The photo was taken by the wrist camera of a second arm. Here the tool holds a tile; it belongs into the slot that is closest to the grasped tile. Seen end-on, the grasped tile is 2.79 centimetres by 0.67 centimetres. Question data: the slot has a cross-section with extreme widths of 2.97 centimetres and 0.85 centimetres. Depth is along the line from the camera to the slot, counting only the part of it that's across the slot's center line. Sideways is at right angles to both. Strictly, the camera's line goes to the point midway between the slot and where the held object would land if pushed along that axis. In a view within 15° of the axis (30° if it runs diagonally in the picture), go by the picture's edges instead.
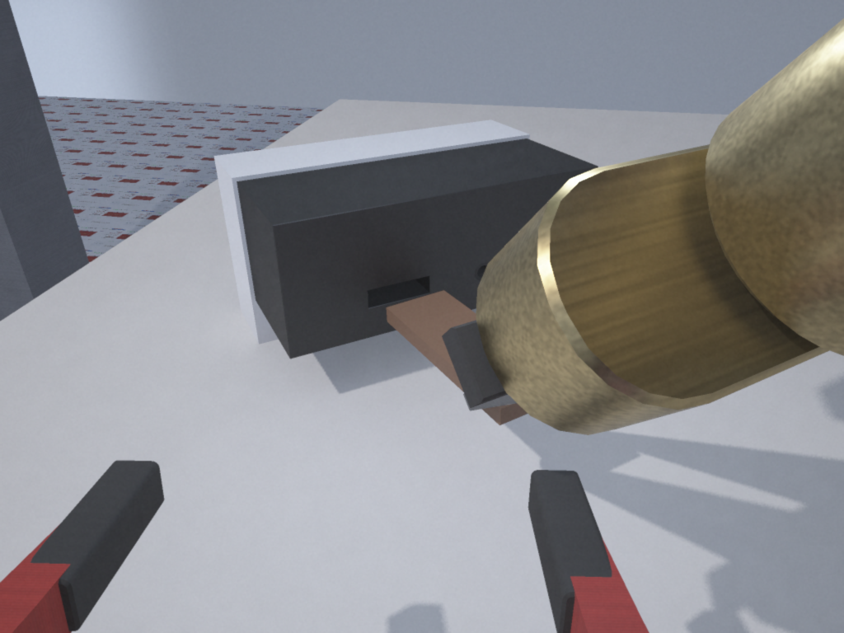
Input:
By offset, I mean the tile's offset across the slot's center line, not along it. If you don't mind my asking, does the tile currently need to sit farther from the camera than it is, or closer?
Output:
closer
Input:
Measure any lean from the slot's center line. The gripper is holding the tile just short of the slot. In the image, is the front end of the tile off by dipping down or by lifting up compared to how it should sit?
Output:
down
